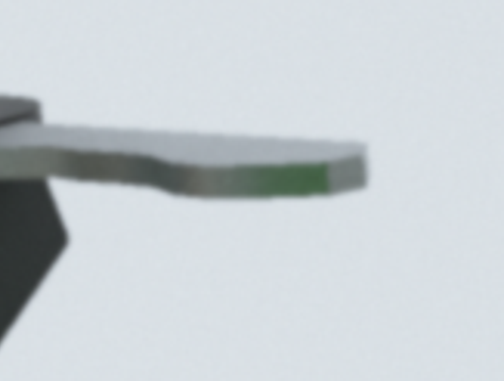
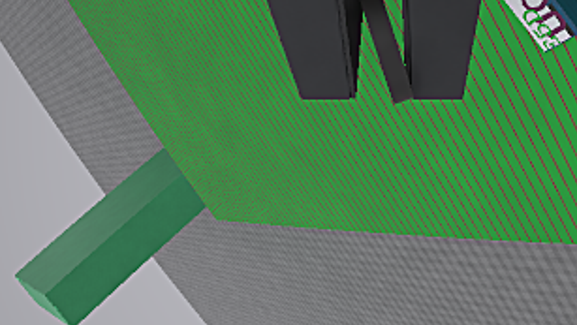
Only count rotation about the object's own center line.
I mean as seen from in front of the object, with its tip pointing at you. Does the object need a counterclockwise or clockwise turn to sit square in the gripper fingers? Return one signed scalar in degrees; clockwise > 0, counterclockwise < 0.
-18
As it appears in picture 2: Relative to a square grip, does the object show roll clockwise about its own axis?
no
